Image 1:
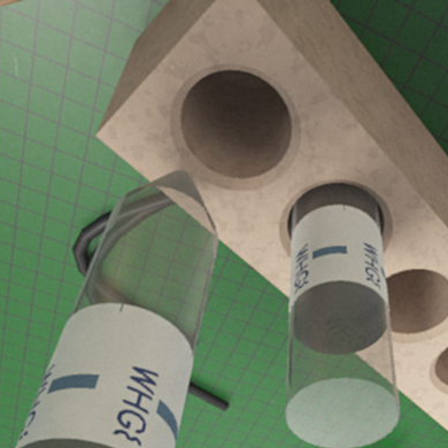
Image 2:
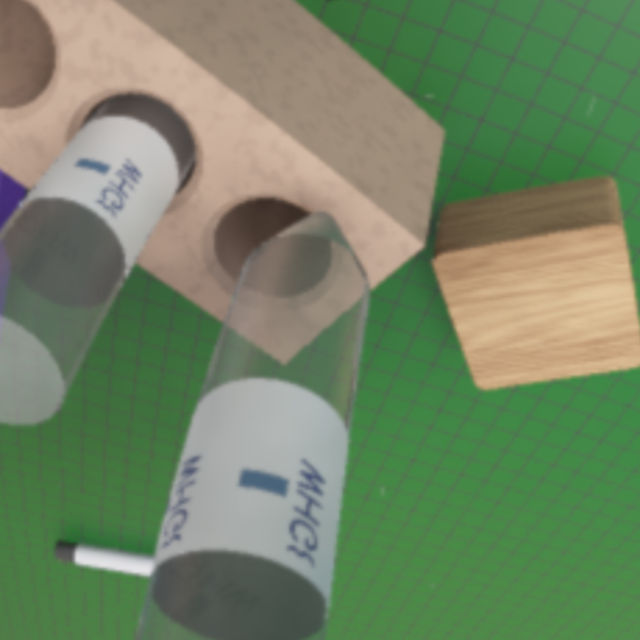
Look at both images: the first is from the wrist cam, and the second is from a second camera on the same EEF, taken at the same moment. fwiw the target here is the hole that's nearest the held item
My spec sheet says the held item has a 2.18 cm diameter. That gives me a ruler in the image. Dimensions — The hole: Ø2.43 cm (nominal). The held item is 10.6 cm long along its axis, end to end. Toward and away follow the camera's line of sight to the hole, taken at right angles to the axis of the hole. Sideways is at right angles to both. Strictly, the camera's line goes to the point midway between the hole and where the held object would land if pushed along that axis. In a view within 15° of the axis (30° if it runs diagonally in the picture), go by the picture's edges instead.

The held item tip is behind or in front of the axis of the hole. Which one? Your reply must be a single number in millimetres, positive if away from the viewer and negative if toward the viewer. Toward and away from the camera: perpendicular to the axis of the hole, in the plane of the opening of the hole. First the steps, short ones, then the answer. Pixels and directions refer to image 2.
Image 2: tip at (322, 223), hole at (269, 255)
Image 1: tip at (181, 180), hole at (235, 132)
Let g be the gap along the axis, d the offset away from image 2's camera, and s the offset to the right in image 2
s ≈ 7.3 mm
In image 2 it looks -8.7 mm out along the axis: 0.62 g + 0.79 d - 0.03 s = -8.7
In image 1 it looks 12.3 mm out along the axis: 0.47 g - 0.86 d - 0.2 s = 12.3
Solving: g = 4.0 mm, d = -13.8 mm
Answer: -13.8
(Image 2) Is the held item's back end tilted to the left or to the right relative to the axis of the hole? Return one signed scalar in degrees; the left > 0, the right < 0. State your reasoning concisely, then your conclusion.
Tip at (322, 223)
50 mm back along its center line: (273, 421)
If it were straight, that would be at (259, 422)
The difference has a component of 12.7 px to the right
At about 7.06 px/mm, that's 12.7 / 7.06 = 1.8 mm
Its back end leans asin(1.8 / 50) = 2° that way, so its tip points to the left
Answer: -2
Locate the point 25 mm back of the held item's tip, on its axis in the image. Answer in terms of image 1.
(160, 250)
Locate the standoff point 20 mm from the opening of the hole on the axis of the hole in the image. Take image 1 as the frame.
(228, 184)
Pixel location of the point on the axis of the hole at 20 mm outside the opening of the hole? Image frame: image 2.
(245, 320)
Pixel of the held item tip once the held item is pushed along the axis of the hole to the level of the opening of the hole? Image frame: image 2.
(326, 212)
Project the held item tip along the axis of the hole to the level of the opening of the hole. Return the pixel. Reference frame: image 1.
(183, 171)
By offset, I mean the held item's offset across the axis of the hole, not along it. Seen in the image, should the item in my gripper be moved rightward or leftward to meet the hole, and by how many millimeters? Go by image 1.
Rightward, 9.5 mm
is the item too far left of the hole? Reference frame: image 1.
yes
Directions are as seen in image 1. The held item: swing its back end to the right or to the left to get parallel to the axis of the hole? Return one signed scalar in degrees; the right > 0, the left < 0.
2
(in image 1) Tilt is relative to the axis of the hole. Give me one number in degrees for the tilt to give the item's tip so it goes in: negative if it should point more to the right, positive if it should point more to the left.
+2°
